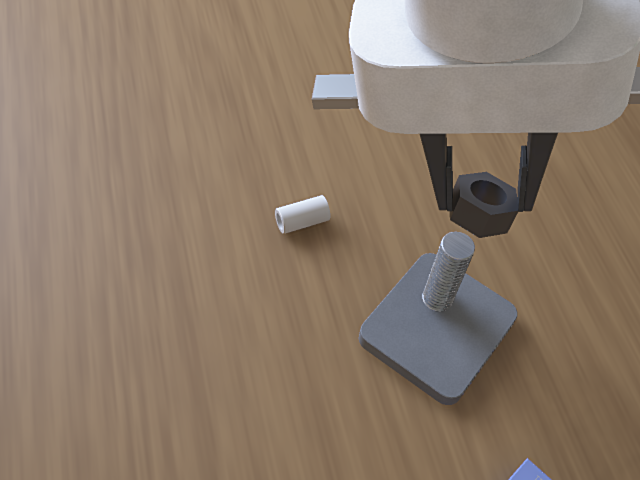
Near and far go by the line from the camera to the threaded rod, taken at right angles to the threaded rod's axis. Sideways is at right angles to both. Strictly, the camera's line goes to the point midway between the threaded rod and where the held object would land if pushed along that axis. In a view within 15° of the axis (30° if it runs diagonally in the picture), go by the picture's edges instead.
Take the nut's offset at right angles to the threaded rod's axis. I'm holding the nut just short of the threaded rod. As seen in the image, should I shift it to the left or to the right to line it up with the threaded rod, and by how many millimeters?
To the left, 3.0 mm
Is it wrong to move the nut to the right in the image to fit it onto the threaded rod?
Yes
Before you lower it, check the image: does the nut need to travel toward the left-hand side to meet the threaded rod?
Yes
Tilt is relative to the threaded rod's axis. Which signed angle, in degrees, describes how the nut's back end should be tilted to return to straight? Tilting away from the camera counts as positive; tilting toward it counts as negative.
-14.0°
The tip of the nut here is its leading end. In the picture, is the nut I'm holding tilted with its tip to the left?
Yes
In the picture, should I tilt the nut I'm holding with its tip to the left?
No
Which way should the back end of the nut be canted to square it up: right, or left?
It should be canted left.
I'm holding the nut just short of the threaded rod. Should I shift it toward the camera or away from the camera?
I should shift it toward the camera.
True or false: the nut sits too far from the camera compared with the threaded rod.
True
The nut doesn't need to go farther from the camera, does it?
No, it doesn't.
